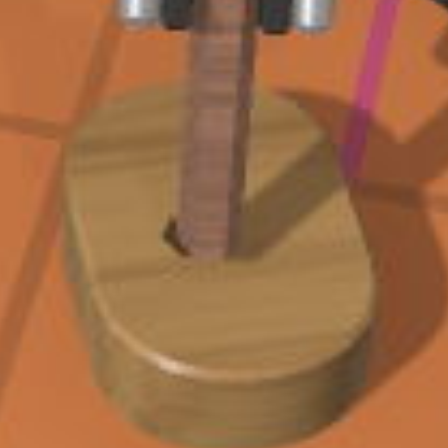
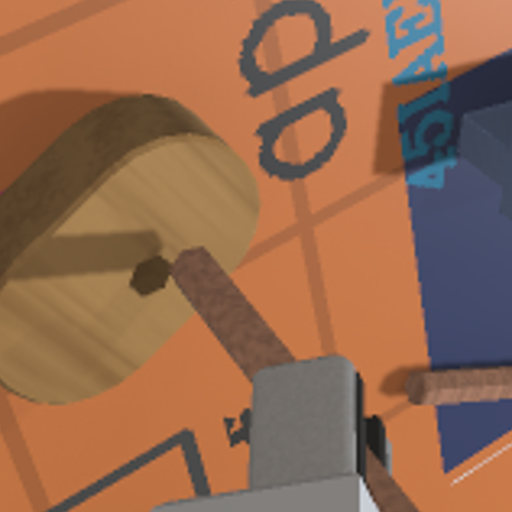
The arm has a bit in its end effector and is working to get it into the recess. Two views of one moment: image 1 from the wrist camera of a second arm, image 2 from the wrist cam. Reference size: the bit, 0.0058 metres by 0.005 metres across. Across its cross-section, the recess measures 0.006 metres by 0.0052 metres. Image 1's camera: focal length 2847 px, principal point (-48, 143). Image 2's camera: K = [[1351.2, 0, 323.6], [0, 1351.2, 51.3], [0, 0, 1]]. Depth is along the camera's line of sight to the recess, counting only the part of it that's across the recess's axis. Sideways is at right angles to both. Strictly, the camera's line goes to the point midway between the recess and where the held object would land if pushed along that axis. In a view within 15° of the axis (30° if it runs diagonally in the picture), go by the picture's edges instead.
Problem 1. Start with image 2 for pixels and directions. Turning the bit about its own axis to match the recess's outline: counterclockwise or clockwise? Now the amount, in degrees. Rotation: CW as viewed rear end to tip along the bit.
counterclockwise, 13°
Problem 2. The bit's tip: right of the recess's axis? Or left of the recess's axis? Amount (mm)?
right, 4.3 mm
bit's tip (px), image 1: (208, 242)
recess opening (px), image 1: (193, 233)
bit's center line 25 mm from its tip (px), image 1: (222, 33)
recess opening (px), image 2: (150, 276)
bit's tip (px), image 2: (189, 264)
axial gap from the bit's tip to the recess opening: 3.5 mm
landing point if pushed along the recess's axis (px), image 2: (175, 248)
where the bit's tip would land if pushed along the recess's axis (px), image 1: (206, 267)
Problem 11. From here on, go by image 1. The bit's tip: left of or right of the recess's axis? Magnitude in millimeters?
right, 1.4 mm
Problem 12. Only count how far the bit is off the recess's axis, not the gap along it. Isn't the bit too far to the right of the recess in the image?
Yes
